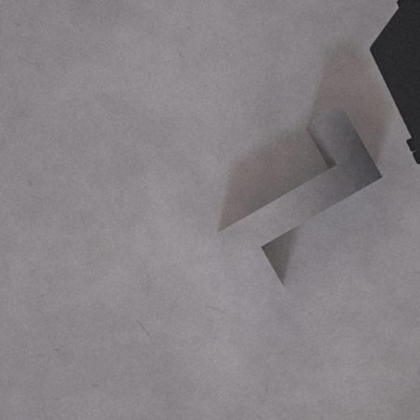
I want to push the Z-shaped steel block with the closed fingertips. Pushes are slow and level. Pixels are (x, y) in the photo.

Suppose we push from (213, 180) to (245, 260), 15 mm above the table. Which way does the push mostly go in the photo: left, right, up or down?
down

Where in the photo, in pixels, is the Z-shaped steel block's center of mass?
(296, 206)

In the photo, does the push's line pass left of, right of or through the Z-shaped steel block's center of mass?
Left of it

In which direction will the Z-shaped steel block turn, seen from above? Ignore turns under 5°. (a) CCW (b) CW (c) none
a
